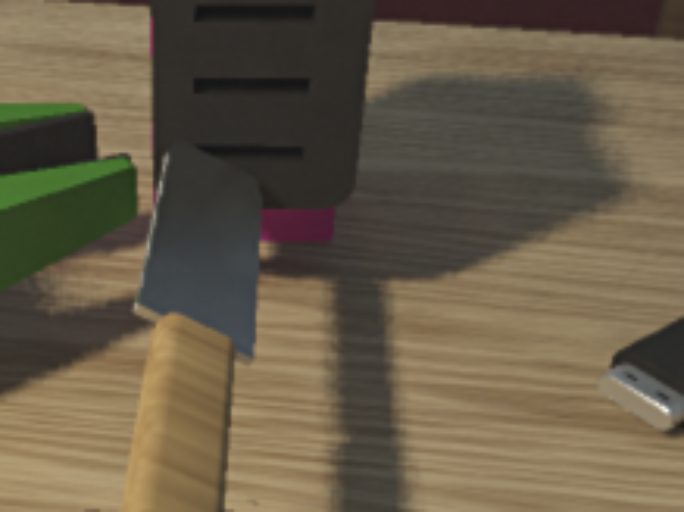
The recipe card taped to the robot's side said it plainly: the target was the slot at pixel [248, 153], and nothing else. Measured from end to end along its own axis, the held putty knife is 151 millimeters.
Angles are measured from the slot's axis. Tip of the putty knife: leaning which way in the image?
Right
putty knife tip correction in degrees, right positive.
-4
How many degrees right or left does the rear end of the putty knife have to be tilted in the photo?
4° right.
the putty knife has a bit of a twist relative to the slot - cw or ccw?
cw
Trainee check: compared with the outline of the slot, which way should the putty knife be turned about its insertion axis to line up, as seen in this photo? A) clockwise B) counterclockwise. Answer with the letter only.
B
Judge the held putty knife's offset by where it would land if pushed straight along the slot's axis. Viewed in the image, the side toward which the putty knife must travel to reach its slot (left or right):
Right
